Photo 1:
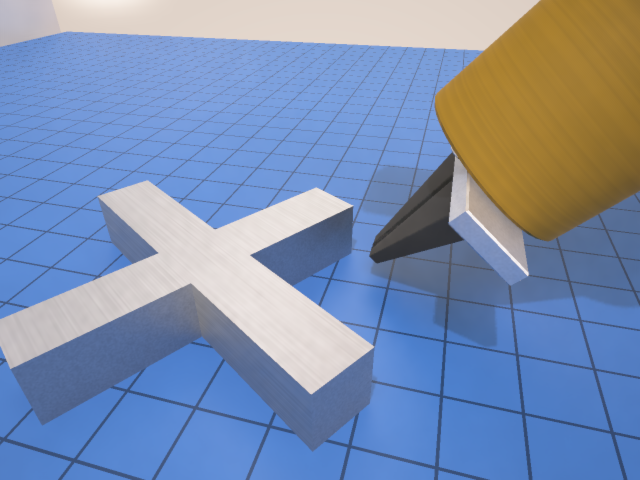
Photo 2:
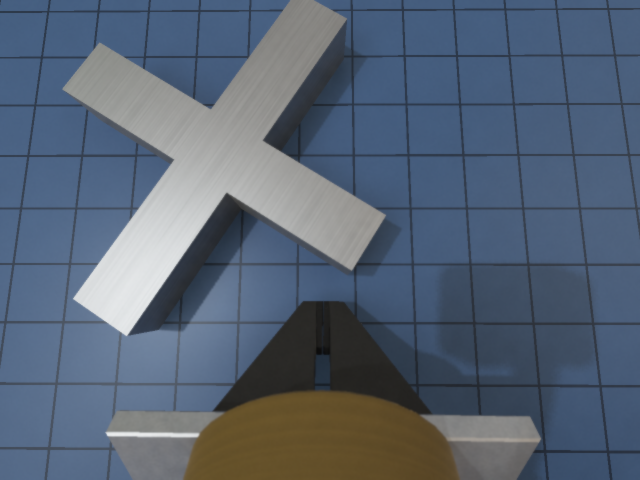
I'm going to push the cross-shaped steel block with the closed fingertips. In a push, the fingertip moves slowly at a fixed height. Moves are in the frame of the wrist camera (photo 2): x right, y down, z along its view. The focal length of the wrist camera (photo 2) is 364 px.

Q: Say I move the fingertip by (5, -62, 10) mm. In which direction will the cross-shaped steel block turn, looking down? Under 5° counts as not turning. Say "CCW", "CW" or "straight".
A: CCW
